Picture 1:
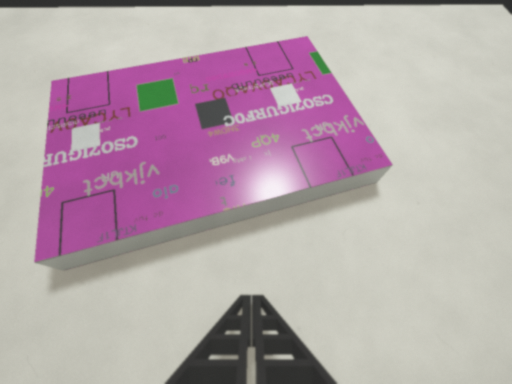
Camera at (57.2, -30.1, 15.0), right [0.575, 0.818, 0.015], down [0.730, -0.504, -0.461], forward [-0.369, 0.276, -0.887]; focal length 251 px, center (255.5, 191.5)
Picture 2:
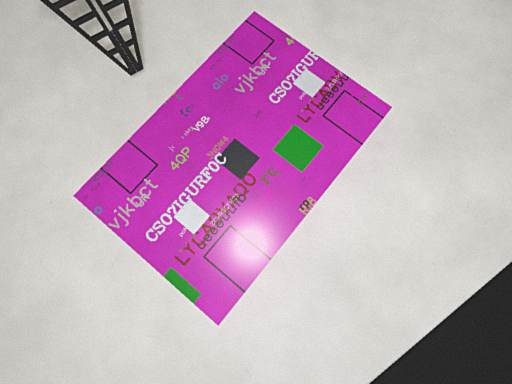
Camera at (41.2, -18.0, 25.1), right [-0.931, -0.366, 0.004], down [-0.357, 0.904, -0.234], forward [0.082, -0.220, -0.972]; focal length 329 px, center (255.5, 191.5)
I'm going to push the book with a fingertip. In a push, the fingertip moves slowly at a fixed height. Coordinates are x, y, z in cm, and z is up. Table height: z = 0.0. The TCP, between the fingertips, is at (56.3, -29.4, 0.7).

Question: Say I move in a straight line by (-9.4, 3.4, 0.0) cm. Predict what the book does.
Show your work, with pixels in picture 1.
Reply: The push goes from (251, 298) to (215, 149).
In picture 1, it goes mostly up.
The center of mass is at (209, 130).
The push's line passes through the center of mass.
Pushing up, through the center of mass, slides it with almost no turn.
Answer: It slides along with almost no turn.
